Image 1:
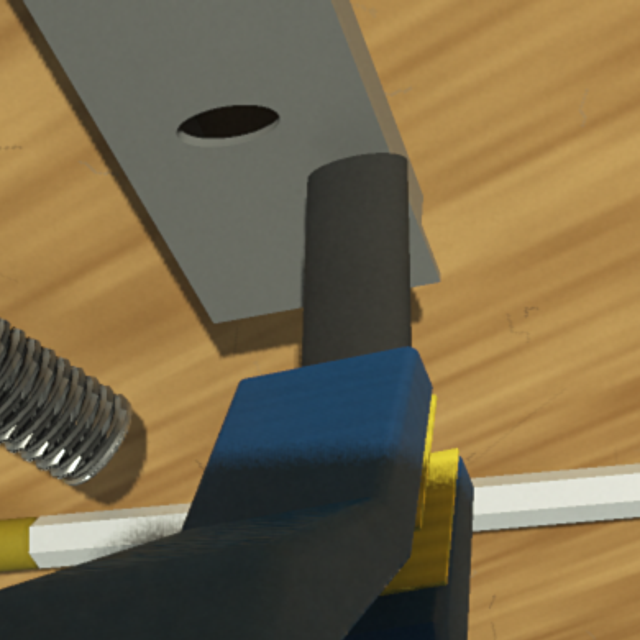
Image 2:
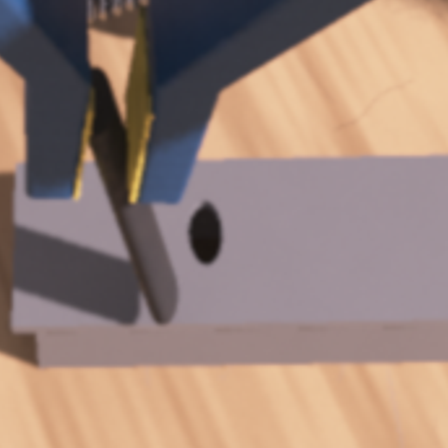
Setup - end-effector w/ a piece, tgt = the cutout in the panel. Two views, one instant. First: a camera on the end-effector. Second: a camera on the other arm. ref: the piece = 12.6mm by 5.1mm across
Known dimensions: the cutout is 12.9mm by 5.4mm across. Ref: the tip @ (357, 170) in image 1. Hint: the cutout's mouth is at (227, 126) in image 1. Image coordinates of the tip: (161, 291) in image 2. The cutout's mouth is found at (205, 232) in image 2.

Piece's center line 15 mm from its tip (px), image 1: (356, 270)
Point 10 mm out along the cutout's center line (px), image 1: (214, 178)
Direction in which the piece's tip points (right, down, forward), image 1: [-0.08, -0.85, 0.52]
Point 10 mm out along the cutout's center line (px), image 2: (206, 193)
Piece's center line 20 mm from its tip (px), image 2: (134, 214)
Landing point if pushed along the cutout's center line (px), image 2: (161, 305)
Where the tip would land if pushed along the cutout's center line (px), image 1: (359, 152)

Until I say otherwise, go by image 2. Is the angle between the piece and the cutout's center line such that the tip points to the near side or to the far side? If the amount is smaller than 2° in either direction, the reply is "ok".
ok

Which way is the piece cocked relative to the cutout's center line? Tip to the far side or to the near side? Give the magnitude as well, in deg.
1° to the far side

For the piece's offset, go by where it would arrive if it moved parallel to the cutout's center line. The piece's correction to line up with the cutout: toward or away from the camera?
Away

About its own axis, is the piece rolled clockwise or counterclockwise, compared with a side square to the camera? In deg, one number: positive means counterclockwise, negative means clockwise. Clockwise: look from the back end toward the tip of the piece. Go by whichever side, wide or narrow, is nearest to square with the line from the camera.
-12

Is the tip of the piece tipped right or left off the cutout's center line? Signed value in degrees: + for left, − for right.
-11

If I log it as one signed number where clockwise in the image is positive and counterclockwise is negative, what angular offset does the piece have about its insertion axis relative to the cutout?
-2°

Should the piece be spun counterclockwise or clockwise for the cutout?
Clockwise
